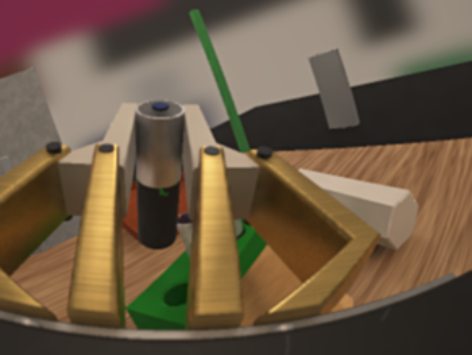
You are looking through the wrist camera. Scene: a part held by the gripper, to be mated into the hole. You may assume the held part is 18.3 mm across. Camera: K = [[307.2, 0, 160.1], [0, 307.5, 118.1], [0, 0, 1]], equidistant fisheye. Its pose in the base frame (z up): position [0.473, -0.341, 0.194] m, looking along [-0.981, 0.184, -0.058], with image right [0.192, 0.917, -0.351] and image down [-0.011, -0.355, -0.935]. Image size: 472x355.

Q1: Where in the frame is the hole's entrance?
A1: (179, 292)
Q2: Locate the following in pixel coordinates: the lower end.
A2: (157, 236)
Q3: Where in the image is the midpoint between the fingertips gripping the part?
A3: (159, 125)
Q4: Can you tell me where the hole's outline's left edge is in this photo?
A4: (162, 299)
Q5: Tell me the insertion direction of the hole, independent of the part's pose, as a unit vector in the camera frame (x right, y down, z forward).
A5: [0.35, 0.93, 0.06]
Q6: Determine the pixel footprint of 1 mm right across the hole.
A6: 1.9
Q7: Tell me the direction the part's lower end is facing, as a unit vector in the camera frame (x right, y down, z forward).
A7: [-0.02, 0.92, 0.39]
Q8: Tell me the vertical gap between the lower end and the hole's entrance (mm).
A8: 35.1 mm
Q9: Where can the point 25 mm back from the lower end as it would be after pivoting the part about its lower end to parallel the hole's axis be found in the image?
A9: (137, 190)
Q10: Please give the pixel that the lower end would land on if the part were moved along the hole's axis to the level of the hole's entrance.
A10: (181, 291)
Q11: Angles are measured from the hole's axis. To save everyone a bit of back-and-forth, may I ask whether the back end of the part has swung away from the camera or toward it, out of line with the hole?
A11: Toward
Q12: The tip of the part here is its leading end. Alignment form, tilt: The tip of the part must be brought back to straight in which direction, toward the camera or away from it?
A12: The tip must be brought back 24° toward the camera.
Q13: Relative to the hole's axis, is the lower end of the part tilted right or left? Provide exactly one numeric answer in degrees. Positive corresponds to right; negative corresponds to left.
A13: -17
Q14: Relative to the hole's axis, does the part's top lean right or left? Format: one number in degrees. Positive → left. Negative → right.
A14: -17
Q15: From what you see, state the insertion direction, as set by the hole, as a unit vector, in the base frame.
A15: [0.00, 0.00, -1.00]
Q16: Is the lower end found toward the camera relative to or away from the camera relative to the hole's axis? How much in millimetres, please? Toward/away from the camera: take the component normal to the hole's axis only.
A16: away, 0.5 mm
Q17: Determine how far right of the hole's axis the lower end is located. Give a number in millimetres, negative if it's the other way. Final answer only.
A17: 0.9
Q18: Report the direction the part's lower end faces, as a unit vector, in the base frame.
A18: [-0.40, -0.28, -0.87]
